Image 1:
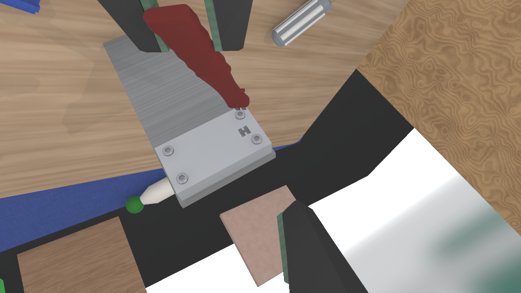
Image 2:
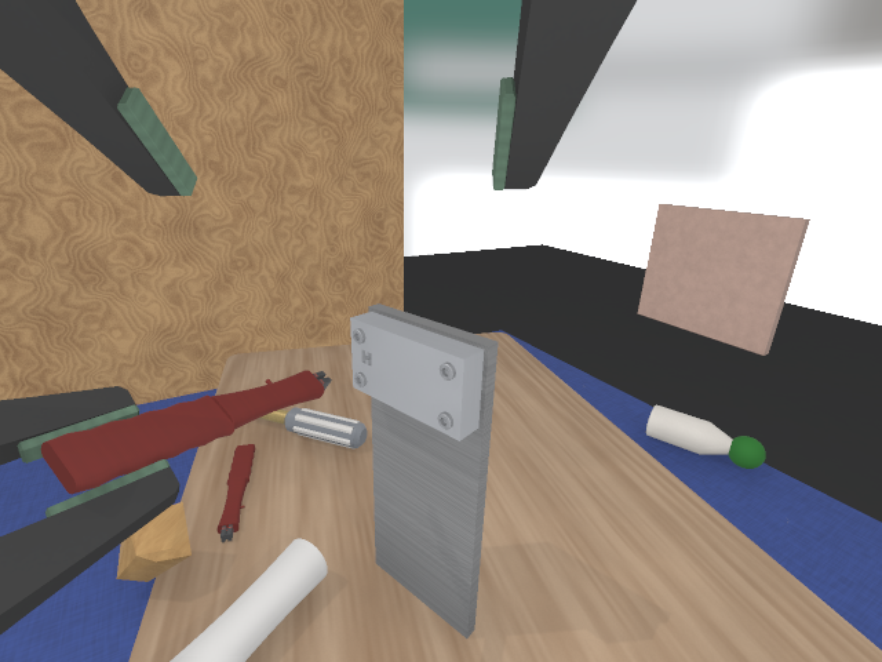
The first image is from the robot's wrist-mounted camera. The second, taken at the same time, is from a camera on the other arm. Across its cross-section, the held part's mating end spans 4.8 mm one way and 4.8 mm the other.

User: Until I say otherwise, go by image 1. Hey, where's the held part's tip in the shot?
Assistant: (241, 105)

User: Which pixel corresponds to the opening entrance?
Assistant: (244, 131)

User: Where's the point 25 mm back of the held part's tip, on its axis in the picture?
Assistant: (227, 88)

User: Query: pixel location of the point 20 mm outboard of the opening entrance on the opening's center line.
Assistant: (241, 108)

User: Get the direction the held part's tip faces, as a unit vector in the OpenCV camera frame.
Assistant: [0.16, 0.14, 0.98]

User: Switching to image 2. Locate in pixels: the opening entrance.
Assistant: (366, 357)

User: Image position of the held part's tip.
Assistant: (324, 380)

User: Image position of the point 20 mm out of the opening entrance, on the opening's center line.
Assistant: (320, 375)

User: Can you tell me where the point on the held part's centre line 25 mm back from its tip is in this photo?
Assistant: (270, 397)

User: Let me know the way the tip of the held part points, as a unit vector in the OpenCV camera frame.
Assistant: [0.38, -0.10, 0.92]

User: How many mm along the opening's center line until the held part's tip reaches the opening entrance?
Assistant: 17.5 mm

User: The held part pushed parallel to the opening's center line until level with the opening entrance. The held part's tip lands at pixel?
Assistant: (363, 364)

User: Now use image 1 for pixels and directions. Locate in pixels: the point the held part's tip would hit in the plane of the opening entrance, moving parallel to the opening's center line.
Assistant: (244, 125)

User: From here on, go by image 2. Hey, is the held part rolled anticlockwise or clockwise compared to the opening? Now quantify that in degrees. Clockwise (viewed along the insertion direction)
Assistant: Unclear from this view: probably between 43° clockwise and 15° clockwise. A closer look or another angle would help.

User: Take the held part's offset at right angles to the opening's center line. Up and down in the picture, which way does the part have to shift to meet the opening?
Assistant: Up

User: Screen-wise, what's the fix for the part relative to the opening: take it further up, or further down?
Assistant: Take it further up on the screen.

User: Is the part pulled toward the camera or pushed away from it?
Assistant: pushed

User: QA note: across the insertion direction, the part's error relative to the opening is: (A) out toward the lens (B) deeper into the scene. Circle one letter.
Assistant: B

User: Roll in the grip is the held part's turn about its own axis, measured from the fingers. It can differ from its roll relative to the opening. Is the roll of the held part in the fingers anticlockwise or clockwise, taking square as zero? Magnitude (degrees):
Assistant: Can't tell exactly from this view: somewhere between 18° clockwise and 10° anticlockwise. A closer look or another angle would help.

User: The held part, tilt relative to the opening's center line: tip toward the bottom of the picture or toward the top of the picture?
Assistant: Down

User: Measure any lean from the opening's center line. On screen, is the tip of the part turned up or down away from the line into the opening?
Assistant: down

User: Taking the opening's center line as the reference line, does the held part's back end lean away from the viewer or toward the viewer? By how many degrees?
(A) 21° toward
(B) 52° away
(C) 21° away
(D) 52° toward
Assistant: A

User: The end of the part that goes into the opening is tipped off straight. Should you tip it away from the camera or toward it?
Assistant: toward

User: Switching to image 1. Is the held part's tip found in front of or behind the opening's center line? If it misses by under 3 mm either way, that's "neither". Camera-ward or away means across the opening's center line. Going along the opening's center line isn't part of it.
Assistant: Behind

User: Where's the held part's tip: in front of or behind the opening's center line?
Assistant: Behind
